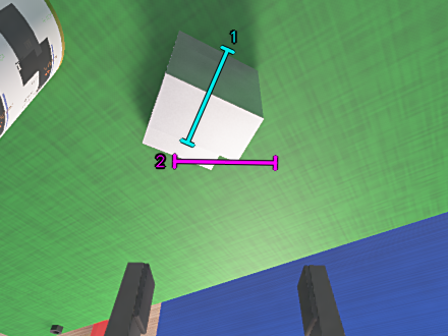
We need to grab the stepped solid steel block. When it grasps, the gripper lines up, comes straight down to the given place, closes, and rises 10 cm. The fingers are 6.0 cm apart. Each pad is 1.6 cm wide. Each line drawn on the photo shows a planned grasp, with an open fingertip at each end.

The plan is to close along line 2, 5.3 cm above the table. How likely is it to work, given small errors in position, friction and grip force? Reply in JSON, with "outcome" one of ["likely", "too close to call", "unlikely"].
{"outcome": "unlikely"}
